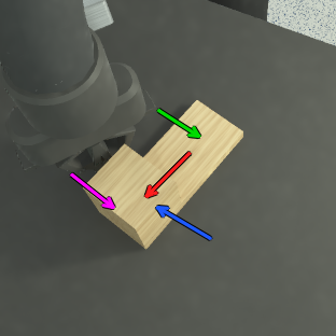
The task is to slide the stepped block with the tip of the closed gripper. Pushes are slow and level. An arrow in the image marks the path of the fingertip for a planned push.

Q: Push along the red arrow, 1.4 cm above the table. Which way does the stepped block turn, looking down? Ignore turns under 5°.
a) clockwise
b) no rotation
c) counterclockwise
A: b
